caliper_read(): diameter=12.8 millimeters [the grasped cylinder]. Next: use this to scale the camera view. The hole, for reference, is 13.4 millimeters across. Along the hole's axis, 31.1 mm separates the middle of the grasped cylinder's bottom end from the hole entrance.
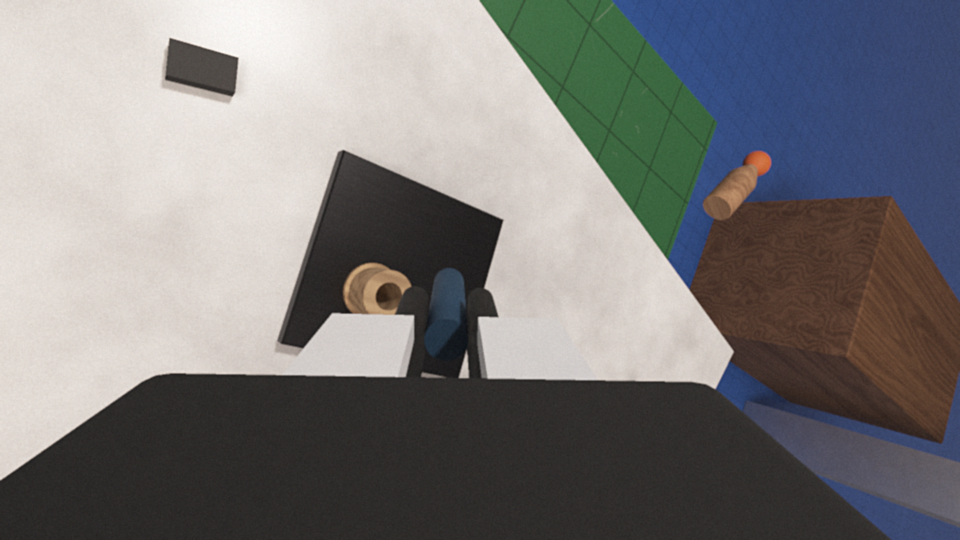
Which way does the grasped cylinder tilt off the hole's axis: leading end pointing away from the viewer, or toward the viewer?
Away
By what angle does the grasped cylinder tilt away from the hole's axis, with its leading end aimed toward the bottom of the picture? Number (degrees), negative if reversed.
-15
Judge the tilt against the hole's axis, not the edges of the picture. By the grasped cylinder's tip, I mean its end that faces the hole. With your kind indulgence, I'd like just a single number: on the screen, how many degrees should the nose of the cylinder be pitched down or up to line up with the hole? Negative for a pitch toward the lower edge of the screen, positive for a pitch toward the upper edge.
-15°
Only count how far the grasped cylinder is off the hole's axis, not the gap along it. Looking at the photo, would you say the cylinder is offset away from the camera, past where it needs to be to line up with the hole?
Yes
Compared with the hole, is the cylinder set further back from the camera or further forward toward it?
Further back
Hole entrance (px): (389, 296)
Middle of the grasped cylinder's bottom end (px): (449, 282)
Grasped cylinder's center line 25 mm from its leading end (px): (448, 297)
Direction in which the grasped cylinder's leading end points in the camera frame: [-0.05, -0.21, 0.98]
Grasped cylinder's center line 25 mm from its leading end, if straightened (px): (480, 288)
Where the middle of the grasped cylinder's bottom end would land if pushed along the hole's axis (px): (417, 276)
